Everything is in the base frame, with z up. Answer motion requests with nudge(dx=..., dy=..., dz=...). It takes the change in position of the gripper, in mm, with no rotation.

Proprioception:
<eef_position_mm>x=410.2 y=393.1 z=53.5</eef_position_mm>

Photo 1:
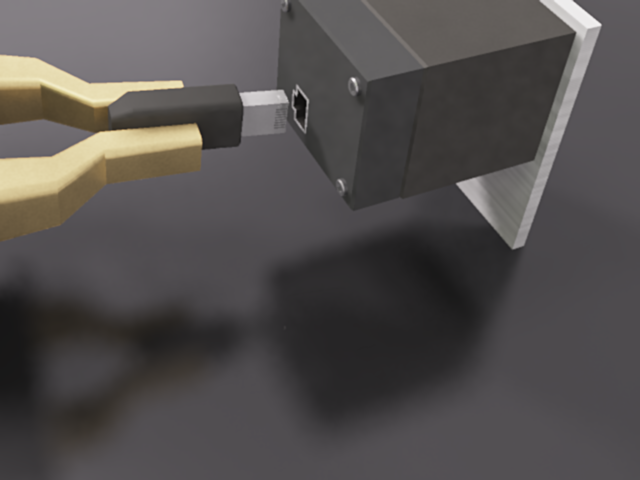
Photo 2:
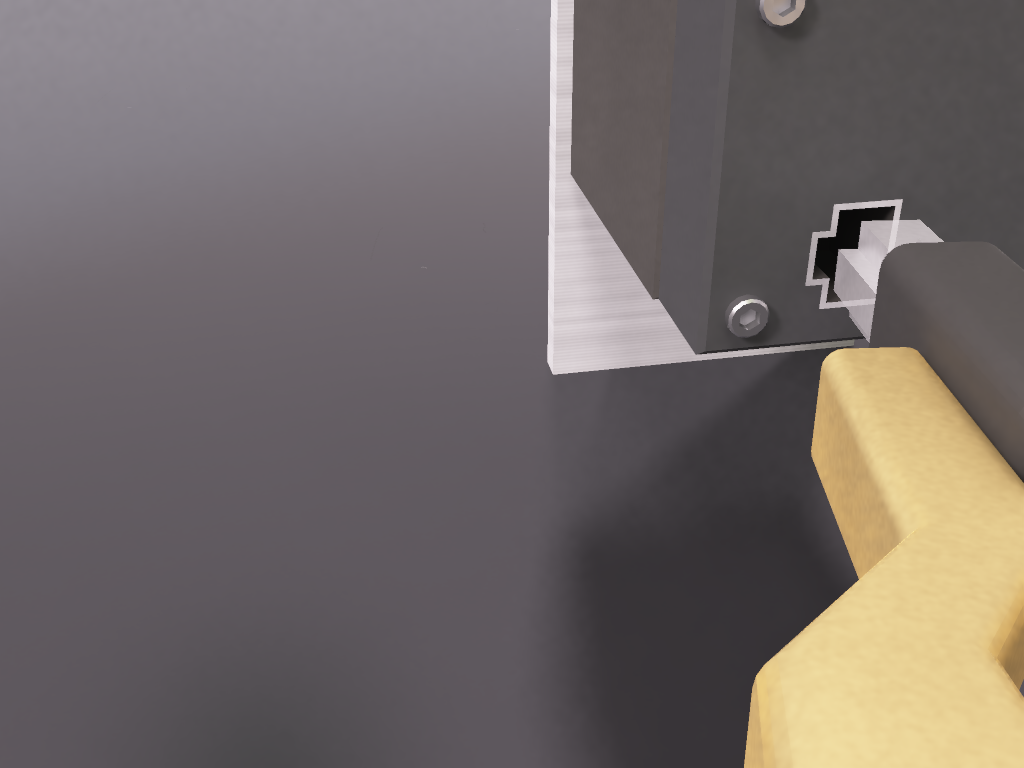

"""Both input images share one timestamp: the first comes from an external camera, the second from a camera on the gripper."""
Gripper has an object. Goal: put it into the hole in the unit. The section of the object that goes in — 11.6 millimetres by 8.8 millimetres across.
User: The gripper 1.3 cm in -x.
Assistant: nudge(dx=-13.0, dy=0.0, dz=0.0)
